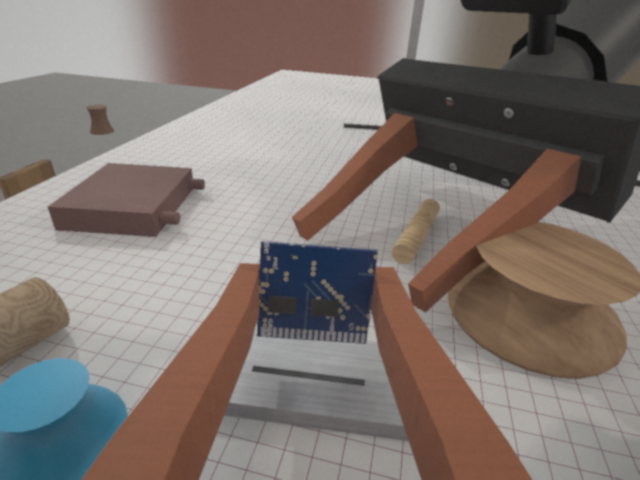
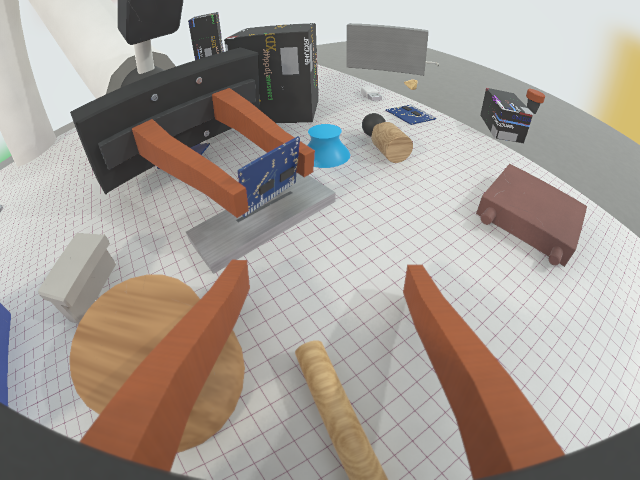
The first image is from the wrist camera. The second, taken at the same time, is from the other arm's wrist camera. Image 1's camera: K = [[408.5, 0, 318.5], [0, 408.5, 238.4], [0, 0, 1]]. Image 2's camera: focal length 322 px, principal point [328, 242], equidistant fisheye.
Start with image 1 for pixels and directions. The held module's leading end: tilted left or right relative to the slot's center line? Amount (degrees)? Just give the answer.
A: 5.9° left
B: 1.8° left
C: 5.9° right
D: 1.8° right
B
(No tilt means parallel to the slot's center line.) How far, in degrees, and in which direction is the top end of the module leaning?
1.8° to the right
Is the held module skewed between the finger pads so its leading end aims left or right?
left
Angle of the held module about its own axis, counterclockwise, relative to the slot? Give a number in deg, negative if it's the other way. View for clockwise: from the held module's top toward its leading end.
+6.3
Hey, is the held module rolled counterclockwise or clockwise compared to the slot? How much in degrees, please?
counterclockwise, 6.3°
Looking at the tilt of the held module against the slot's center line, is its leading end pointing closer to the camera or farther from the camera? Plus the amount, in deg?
closer, 14.5°
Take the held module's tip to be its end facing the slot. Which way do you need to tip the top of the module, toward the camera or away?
toward
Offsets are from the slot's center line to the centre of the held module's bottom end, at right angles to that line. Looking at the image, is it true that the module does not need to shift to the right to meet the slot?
Yes
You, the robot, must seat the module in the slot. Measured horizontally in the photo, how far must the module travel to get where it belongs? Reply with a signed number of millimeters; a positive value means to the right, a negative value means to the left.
-0.7 mm
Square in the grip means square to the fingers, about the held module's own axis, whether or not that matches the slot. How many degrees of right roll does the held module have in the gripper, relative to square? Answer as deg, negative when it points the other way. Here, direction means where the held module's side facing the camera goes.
+0.6
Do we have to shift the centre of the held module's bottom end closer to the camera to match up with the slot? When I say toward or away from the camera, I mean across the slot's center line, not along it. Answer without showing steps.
yes
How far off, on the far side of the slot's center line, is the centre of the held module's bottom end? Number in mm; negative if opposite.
+7.3
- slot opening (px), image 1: [307, 375]
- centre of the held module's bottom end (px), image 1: [311, 339]
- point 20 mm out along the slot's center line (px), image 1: [309, 331]
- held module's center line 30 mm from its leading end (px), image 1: [318, 256]
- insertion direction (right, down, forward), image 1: [-0.05, 0.85, 0.52]
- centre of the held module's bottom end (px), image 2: [270, 198]
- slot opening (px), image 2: [265, 205]
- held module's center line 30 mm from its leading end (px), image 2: [270, 157]
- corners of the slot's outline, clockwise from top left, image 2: [235, 220], [290, 190], [293, 192], [238, 222]
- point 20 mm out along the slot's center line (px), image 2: [259, 177]
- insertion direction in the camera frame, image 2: [0.02, 0.70, 0.72]
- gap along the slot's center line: 9.5 mm
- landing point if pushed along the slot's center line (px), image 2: [272, 211]
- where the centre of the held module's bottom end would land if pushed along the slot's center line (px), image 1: [310, 359]
